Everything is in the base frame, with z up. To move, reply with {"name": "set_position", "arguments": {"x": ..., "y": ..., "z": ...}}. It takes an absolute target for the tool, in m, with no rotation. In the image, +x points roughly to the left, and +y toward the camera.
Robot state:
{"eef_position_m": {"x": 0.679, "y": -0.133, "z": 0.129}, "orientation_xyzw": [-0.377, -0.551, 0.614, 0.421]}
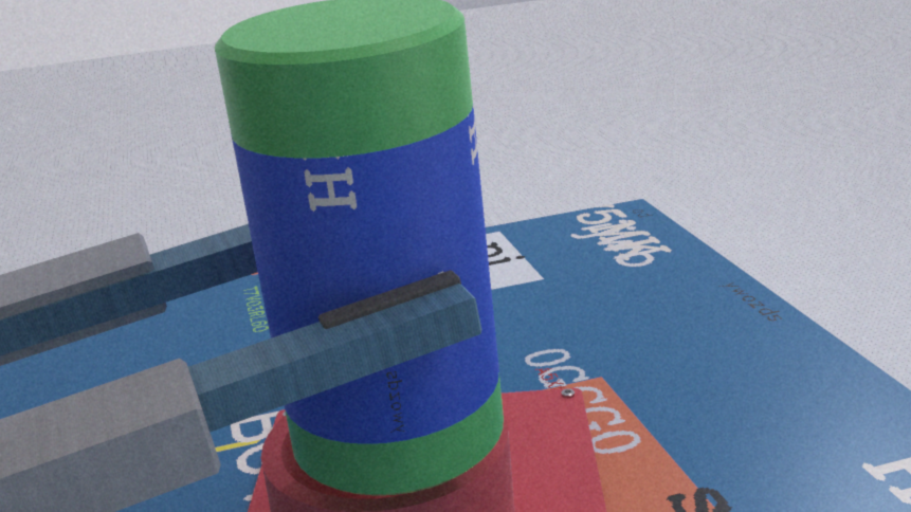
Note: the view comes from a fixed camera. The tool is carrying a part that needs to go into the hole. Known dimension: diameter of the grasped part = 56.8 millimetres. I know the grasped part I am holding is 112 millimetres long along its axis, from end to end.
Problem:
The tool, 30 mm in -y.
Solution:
{"name": "set_position", "arguments": {"x": 0.679, "y": -0.163, "z": 0.129}}

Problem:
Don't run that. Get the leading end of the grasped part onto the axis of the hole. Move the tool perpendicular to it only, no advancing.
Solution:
{"name": "set_position", "arguments": {"x": 0.685, "y": -0.153, "z": 0.129}}
